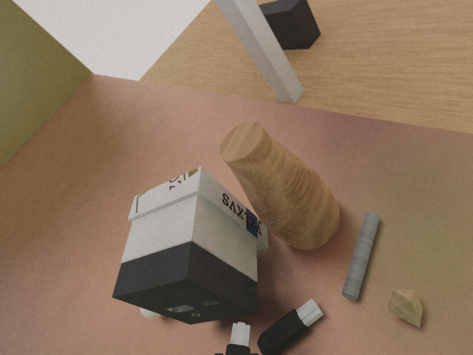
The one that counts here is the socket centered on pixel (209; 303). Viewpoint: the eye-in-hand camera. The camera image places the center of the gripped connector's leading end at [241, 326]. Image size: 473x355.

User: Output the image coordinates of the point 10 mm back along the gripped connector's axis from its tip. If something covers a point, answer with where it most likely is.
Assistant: [239, 341]
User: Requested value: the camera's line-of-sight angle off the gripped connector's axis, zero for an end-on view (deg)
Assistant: 62
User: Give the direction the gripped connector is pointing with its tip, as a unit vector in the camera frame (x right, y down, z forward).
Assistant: [0.14, -0.56, 0.82]
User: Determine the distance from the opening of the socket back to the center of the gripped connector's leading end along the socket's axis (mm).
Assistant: 14.9
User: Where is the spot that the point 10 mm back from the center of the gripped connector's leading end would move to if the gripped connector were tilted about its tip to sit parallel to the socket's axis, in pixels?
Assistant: [241, 343]
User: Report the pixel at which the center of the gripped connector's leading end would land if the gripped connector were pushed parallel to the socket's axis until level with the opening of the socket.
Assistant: [241, 303]
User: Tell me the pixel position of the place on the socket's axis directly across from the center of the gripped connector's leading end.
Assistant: [208, 326]
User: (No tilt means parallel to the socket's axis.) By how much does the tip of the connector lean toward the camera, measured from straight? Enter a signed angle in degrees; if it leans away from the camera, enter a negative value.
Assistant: -15°
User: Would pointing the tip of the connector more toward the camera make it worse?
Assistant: No
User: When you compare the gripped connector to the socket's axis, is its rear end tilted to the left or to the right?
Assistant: Left
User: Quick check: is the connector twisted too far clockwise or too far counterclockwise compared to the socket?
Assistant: clockwise
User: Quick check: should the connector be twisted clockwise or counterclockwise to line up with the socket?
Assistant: counterclockwise
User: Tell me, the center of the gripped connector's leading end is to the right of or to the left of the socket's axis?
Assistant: Right
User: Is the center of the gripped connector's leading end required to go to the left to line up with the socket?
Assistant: Yes
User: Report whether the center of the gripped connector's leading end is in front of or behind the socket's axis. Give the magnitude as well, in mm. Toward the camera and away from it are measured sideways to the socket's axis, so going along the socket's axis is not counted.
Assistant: Unclear from this view: somewhere between 7.0 mm in front and 4.0 mm behind. A closer look or another angle would help.
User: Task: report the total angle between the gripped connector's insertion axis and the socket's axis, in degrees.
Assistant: 17
